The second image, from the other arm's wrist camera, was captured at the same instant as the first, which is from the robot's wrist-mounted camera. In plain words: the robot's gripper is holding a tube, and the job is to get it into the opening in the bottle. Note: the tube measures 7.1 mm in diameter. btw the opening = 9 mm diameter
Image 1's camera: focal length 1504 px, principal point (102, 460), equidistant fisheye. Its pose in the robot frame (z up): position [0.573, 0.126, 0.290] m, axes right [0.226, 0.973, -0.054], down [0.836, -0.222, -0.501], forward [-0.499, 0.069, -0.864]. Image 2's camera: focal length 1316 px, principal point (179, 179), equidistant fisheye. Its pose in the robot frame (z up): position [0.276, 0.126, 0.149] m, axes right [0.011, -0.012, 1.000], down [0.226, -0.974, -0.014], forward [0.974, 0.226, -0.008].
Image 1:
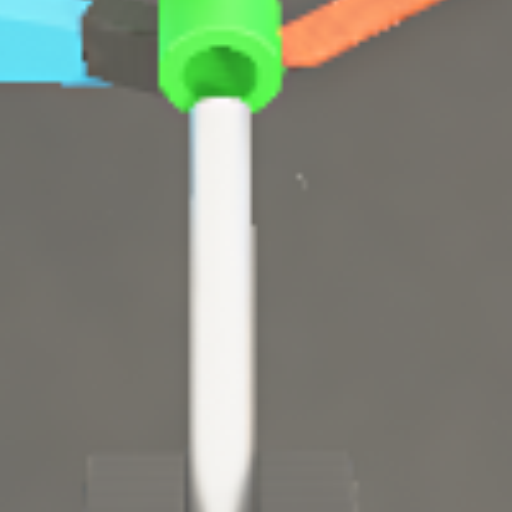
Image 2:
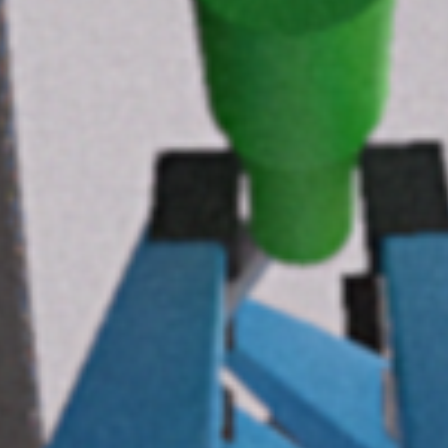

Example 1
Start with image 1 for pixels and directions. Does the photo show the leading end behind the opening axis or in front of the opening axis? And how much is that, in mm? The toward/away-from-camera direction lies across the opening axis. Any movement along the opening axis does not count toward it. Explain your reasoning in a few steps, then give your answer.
Image 1: leading end at (221, 112), opening at (220, 75)
Image 2: leading end at (268, 225), opening at (301, 220)
Let g be the gap along the axis, d the offset away from image 1's camera, and s the offset to the right in image 1
s ≈ -0.1 mm
In image 1 it looks 4.3 mm out along the axis: 0.65 g + 0.76 d = 4.3
In image 2 it looks -4.6 mm across the axis (right is positive): -1.0 d + 0.01 s = -4.6
Solving: g = 1.2 mm, d = 4.6 mm
Answer: behind, 4.6 mm
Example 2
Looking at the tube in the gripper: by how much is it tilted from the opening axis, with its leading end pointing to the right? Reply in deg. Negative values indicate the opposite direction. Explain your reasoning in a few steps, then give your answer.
Leading end at (221, 112)
30 mm back along its center line: (221, 350)
If it were straight, that would be at (225, 303)
The difference has a component of 5.6 px to the left
At about 9.25 px/mm, that's 5.6 / 9.25 = 0.6 mm
Its tail end leans asin(0.6 / 30) = 1° that way, so its leading end points to the right
Answer: 1
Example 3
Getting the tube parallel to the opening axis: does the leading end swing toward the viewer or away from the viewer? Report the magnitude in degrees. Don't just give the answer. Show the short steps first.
Leading end at (221, 112)
30 mm back along its center line: (221, 350)
If it were straight, that would be at (225, 303)
The difference has a component of 60.3 px away from the viewer
At about 5.94 px/mm, that's 60.3 / 5.94 = 10.2 mm
Its tail end leans asin(10.2 / 30) = 20° that way, so its leading end points toward the viewer
Answer: away, 20°
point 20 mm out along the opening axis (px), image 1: (223, 196)
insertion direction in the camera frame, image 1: [0.04, -0.82, 0.57]
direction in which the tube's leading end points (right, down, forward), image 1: [0.03, -0.97, 0.26]
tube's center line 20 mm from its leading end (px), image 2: (228, 283)
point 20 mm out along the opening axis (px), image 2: (303, 278)
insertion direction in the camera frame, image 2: [-0.10, -0.47, -0.88]
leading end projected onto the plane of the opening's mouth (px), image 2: (268, 221)
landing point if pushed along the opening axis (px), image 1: (220, 104)
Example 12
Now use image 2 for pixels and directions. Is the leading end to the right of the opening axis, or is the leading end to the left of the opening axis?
left
